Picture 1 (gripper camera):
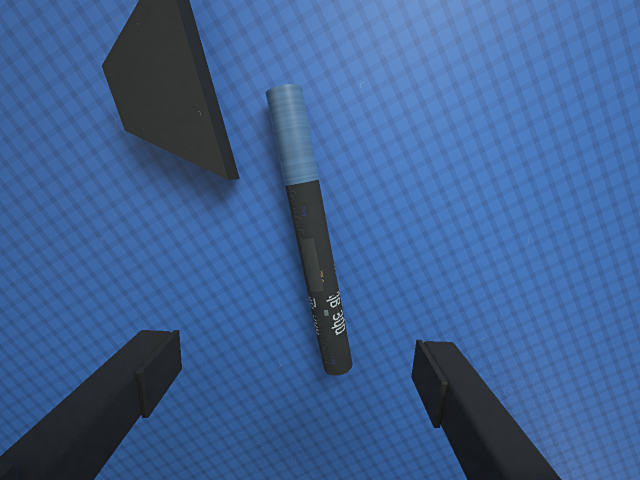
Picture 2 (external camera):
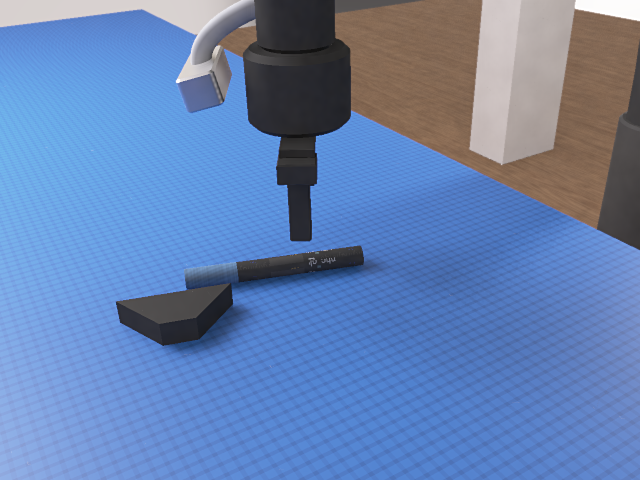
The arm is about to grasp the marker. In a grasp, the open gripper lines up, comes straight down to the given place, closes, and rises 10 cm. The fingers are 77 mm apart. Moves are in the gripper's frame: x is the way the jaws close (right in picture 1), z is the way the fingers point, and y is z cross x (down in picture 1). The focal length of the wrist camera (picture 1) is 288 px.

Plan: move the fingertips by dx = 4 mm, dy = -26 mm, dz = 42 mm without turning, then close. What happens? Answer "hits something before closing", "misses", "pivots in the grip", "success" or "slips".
misses

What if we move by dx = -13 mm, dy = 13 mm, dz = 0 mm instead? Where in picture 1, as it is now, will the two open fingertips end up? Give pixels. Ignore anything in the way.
[145, 382] and [371, 390]
